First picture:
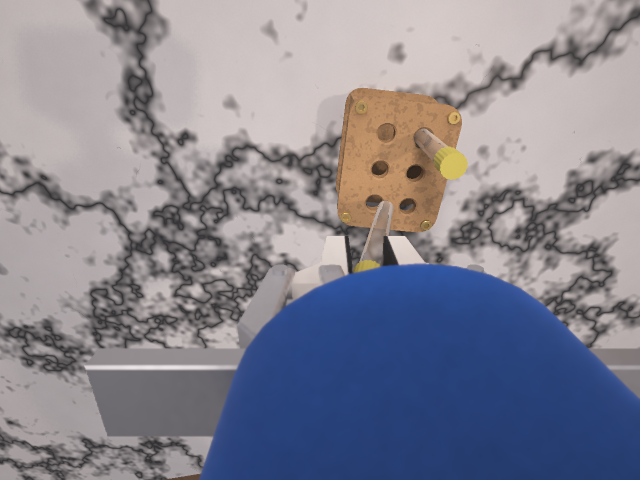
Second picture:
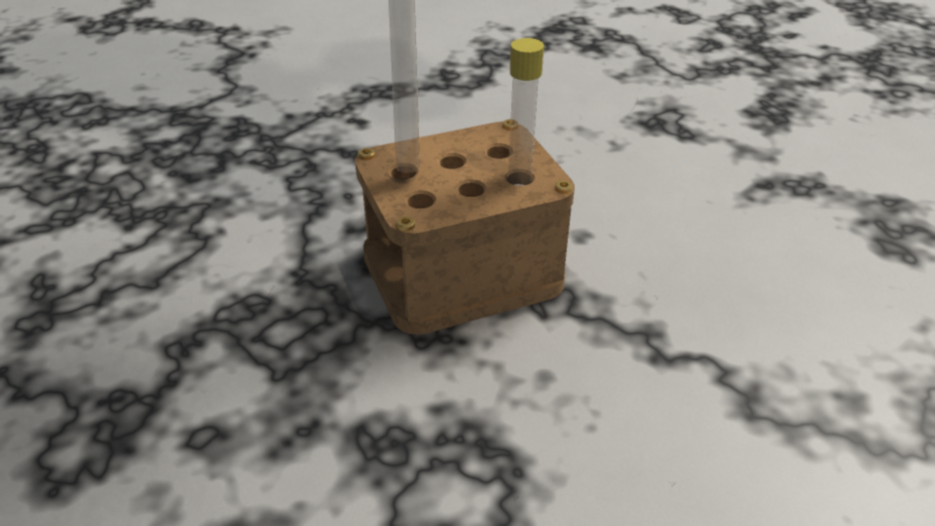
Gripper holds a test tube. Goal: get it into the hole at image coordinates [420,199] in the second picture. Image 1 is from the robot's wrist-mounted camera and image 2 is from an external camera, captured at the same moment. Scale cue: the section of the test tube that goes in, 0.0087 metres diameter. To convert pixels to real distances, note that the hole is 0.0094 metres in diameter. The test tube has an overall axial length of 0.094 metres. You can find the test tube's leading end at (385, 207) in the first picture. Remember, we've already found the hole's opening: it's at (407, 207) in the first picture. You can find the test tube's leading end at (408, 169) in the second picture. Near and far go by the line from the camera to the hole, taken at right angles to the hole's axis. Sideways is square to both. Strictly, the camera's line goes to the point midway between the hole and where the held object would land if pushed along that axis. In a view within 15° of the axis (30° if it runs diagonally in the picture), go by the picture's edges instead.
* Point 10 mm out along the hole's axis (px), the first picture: (411, 214)
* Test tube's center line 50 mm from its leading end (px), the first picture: (377, 239)
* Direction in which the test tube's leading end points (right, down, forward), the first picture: [0.21, -0.36, 0.91]
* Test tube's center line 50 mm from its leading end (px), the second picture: (402, 28)
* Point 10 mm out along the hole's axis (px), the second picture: (419, 175)
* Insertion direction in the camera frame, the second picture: [-0.01, 0.77, 0.64]
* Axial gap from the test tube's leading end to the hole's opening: 4 mm
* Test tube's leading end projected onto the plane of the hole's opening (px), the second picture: (408, 179)
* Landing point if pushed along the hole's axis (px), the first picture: (384, 204)

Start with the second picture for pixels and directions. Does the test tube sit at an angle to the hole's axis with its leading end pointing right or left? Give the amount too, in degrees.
Left, 0.5°

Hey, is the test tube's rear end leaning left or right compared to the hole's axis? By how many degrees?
Right, 0.5°

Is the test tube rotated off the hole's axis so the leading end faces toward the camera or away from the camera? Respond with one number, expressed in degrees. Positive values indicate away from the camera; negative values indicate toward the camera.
-13.7

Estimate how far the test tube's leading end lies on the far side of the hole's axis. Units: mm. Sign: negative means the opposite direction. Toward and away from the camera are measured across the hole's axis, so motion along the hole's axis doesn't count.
+13

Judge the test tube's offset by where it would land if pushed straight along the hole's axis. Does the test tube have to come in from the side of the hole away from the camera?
Yes

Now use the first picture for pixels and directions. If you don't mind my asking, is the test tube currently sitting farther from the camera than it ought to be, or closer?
closer

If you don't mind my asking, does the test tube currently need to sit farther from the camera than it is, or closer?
farther

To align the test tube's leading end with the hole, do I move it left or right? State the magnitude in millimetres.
Right, 11 mm

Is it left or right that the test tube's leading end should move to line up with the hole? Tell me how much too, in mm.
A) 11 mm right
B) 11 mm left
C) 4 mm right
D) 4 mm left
A
